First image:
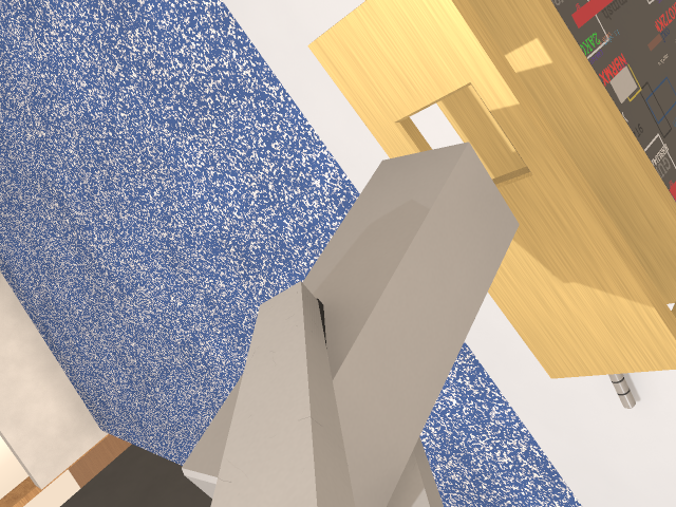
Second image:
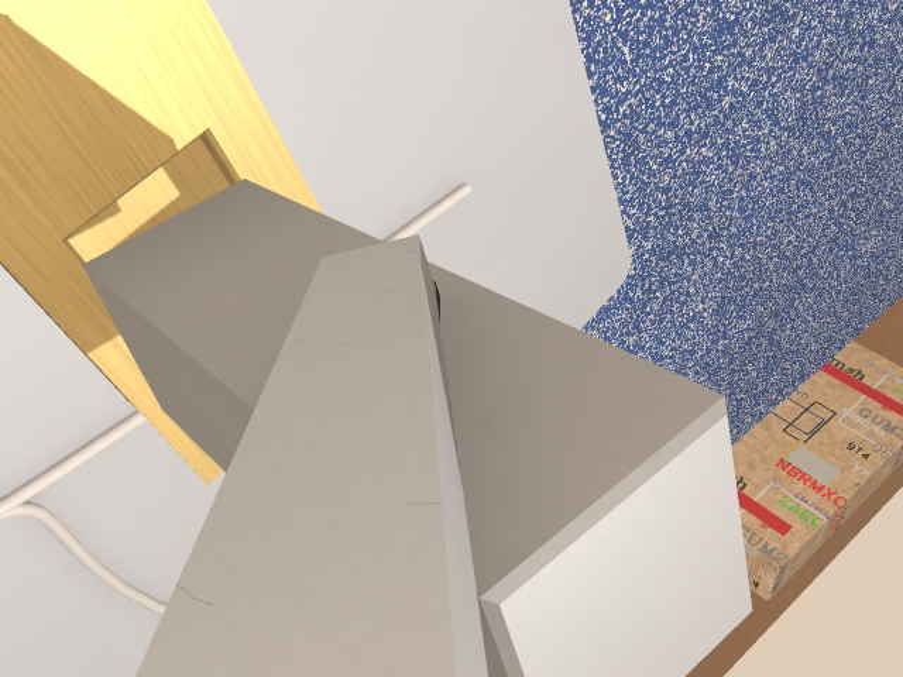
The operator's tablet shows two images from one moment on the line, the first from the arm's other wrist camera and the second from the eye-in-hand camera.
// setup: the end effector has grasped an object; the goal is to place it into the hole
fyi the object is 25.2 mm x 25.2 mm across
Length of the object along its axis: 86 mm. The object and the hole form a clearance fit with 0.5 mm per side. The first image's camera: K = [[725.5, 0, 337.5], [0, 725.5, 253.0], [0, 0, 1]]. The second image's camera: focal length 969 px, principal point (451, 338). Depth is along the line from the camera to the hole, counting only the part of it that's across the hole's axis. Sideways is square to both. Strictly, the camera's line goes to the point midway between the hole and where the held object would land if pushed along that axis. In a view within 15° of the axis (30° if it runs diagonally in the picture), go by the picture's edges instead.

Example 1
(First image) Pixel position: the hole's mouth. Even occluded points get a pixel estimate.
(460, 147)
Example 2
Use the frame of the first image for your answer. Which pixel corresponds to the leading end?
(451, 189)
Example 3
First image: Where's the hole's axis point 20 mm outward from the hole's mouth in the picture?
(422, 192)
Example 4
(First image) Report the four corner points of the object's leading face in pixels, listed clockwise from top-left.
(388, 160), (469, 142), (515, 219), (435, 228)
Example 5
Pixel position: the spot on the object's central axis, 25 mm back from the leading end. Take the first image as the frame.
(407, 266)
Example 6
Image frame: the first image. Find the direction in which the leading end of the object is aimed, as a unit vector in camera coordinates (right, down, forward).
[0.46, -0.72, 0.52]
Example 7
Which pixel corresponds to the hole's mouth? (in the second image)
(183, 247)
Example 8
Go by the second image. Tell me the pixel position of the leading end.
(200, 294)
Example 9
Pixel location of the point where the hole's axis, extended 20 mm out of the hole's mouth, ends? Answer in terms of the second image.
(247, 296)
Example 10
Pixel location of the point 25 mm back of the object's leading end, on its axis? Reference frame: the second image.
(281, 351)
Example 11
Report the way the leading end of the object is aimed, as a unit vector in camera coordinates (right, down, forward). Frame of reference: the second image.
[-0.60, -0.32, 0.74]
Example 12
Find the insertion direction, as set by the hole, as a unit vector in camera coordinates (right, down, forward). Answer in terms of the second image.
[-0.64, -0.42, 0.64]
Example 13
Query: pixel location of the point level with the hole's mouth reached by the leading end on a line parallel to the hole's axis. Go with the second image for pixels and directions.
(149, 252)
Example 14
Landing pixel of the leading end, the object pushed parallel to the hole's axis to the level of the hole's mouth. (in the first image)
(481, 151)
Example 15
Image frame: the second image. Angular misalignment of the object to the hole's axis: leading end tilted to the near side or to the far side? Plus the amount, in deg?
8 degrees to the far side
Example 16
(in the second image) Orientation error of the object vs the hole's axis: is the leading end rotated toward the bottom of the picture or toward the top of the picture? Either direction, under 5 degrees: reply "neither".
neither
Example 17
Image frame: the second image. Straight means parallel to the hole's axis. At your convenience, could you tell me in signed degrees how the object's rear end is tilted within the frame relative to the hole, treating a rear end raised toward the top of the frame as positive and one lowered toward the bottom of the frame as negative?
+2°
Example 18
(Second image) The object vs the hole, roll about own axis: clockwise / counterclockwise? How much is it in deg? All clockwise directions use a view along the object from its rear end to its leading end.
11 degrees clockwise
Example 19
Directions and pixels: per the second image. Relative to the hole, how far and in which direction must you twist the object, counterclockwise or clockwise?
Twist it 11° counterclockwise.
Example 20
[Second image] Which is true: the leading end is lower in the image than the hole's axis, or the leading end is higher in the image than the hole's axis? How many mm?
4.0 mm lower
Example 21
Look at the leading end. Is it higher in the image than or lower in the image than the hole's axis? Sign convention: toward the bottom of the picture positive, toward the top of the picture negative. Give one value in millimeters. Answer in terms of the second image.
4.0
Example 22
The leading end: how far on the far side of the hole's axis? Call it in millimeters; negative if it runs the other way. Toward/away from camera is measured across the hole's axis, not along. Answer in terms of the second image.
-4.1
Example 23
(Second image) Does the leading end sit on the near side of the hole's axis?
yes
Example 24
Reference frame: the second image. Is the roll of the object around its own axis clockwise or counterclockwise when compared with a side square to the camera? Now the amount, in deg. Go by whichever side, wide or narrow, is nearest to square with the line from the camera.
26 degrees clockwise
